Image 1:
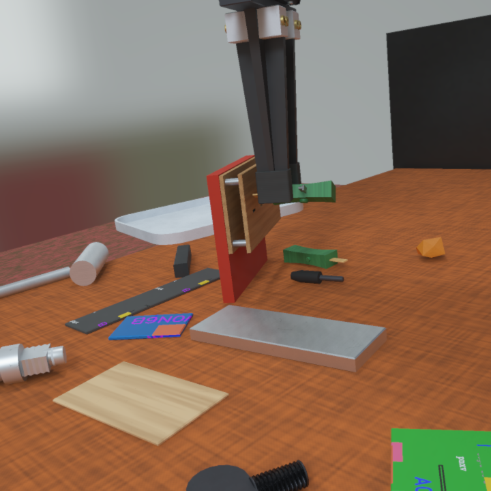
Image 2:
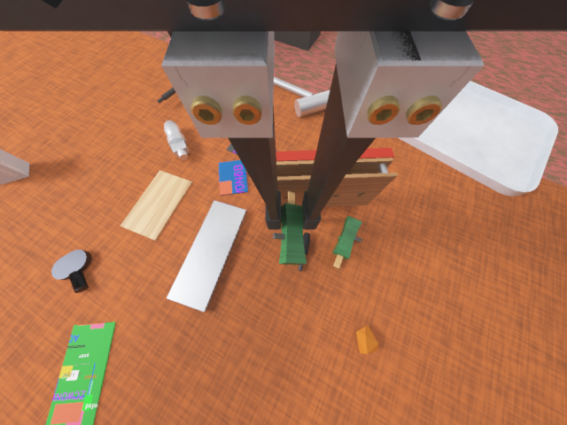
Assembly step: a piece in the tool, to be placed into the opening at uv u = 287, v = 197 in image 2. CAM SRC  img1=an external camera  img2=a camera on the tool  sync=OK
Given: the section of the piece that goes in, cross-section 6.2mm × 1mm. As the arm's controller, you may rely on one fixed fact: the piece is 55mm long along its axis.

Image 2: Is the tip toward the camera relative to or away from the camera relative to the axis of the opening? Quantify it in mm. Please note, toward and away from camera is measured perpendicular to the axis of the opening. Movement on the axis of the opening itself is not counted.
9.6 mm toward
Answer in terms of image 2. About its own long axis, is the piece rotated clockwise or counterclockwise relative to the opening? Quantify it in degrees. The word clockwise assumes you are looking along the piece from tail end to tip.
Hard to tell from this view: somewhere between 37° clockwise and 5° clockwise. A closer look or another angle would help.
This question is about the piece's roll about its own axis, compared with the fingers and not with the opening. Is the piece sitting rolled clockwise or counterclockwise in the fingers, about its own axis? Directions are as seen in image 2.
Clockwise
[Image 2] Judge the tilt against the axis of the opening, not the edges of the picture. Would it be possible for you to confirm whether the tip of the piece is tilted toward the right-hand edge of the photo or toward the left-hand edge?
It is tilted toward the right-hand edge.
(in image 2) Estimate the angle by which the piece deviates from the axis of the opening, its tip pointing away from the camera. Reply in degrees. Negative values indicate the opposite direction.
0
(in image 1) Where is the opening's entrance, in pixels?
[254, 210]
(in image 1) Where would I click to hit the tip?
[253, 195]
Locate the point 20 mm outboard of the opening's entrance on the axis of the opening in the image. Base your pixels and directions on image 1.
[282, 208]
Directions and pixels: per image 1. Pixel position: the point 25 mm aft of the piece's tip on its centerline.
[288, 193]
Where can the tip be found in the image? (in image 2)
[291, 192]
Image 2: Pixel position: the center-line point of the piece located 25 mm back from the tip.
[291, 222]
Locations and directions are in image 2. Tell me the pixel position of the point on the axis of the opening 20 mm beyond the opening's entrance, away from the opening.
[288, 219]
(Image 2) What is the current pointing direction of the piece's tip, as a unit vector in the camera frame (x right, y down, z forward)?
[0.00, -0.94, 0.35]
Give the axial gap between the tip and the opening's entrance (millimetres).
0.3
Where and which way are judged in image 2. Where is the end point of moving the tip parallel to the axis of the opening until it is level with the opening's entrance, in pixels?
[291, 191]
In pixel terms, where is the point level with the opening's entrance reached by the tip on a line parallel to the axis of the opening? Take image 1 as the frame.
[253, 195]
